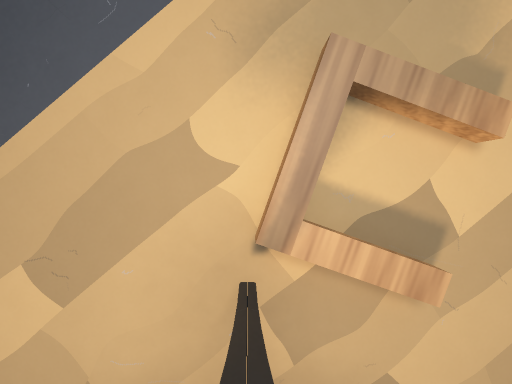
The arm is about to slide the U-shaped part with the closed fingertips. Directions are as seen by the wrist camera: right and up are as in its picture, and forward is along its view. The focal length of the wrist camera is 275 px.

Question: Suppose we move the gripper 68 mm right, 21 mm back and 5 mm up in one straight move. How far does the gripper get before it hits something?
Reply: All the way

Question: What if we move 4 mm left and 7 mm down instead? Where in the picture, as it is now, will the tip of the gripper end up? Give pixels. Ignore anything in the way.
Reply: (239, 296)
